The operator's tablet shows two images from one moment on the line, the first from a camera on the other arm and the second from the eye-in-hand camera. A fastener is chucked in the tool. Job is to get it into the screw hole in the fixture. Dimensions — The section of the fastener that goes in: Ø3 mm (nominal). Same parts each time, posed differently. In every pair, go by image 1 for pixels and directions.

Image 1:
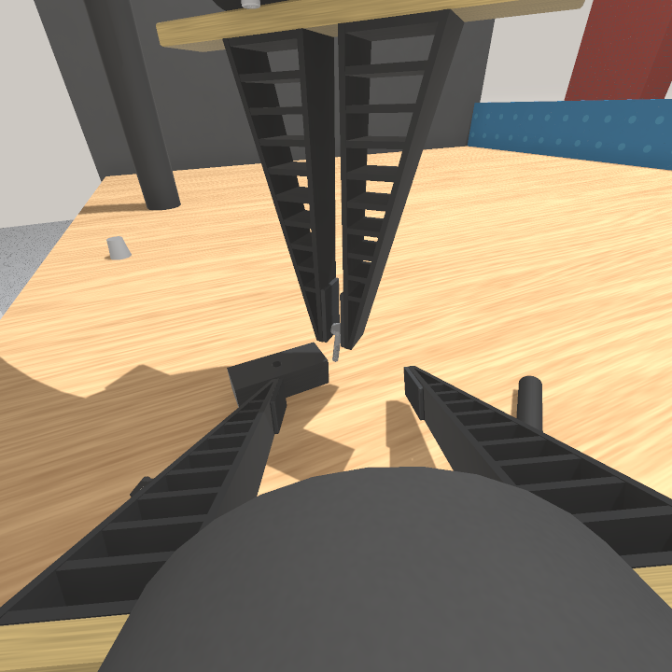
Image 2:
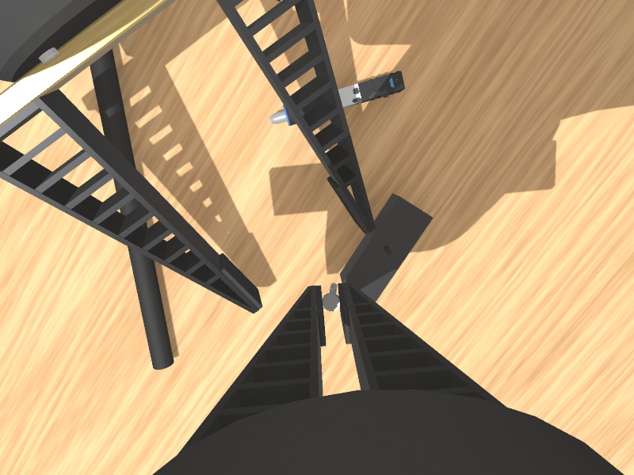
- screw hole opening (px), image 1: (276, 364)
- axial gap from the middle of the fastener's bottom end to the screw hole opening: 1.2 mm

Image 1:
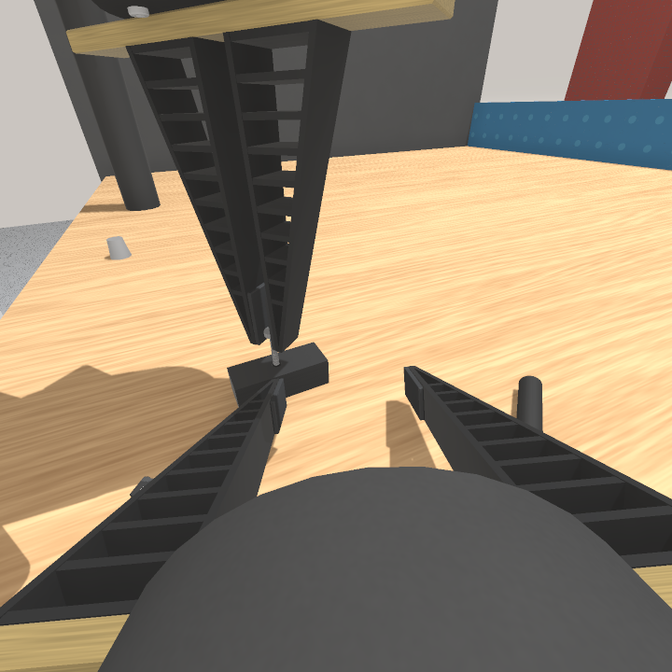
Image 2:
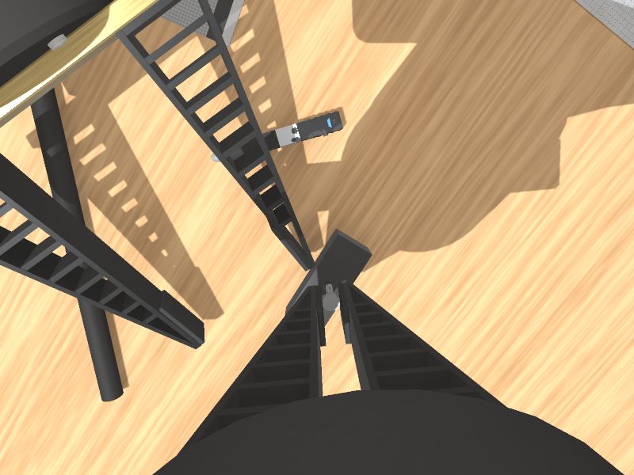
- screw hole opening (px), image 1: (276, 364)
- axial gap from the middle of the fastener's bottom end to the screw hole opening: 0.2 mm

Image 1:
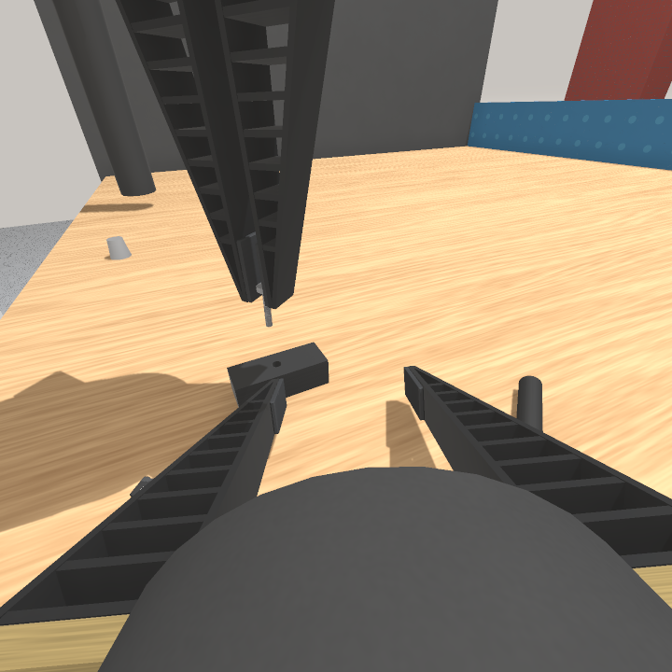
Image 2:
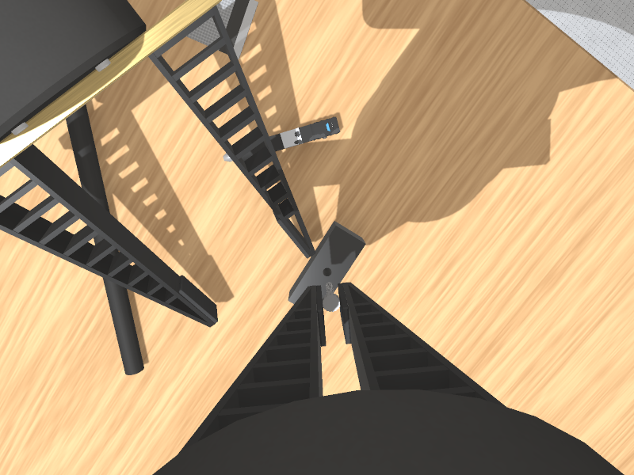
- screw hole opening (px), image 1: (276, 364)
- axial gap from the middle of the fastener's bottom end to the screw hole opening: 22.7 mm
